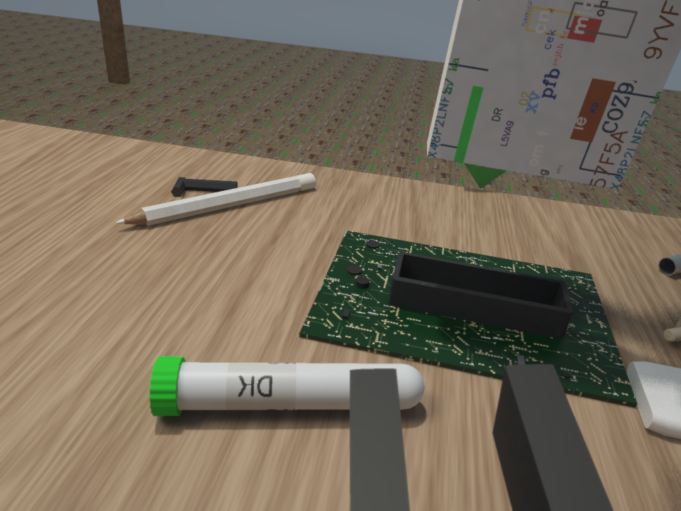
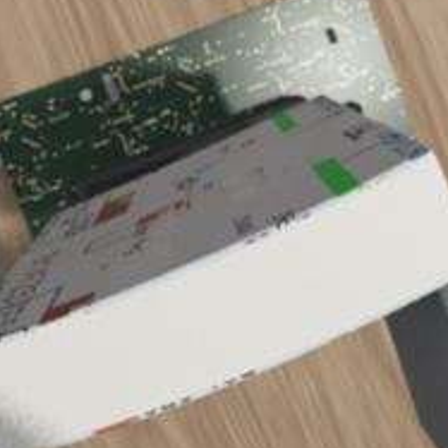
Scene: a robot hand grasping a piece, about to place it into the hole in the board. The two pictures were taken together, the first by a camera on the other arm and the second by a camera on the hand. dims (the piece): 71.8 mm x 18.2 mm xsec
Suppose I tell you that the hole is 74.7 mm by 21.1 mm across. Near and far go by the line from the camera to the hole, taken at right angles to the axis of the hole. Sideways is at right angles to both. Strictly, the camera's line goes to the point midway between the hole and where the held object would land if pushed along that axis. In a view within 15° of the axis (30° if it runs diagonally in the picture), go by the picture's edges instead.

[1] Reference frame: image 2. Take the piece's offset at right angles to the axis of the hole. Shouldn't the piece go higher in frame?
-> No
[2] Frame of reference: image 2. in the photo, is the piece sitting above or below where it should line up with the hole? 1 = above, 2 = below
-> 1
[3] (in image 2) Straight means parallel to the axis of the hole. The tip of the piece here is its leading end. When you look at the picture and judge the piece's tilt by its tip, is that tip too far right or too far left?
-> The tip is too far right.
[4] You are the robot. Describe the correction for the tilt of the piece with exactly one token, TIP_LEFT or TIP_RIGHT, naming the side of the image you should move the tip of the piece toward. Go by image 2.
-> TIP_LEFT
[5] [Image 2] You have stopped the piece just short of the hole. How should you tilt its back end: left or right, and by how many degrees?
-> Right, 3°
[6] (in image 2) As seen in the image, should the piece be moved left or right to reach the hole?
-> Right
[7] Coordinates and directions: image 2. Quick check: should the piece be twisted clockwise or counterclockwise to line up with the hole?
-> clockwise
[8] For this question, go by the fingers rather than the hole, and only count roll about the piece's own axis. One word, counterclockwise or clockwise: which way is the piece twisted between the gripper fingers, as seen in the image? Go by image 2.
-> counterclockwise
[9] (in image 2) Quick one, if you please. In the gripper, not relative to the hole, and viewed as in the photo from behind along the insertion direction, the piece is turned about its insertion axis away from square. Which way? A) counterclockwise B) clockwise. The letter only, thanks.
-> A
